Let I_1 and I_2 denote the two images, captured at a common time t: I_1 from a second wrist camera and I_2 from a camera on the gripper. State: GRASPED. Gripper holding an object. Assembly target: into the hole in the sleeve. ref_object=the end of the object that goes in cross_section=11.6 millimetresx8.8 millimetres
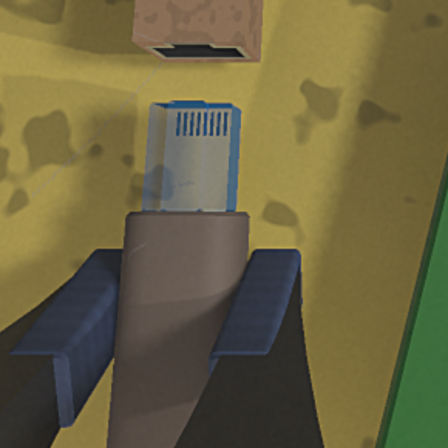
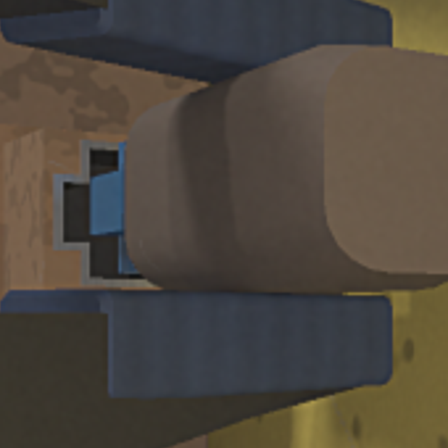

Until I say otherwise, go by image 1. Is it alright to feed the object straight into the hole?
Yes. It's lined up and straight, so slide it straight in.
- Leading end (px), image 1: (197, 105)
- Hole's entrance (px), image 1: (200, 52)
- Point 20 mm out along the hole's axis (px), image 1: (191, 190)
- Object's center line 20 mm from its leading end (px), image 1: (187, 248)
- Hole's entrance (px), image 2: (132, 215)
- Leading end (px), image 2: (159, 210)
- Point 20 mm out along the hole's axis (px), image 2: (203, 202)
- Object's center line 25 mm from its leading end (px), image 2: (259, 192)
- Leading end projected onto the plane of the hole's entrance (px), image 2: (133, 215)
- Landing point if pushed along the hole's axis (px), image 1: (200, 52)
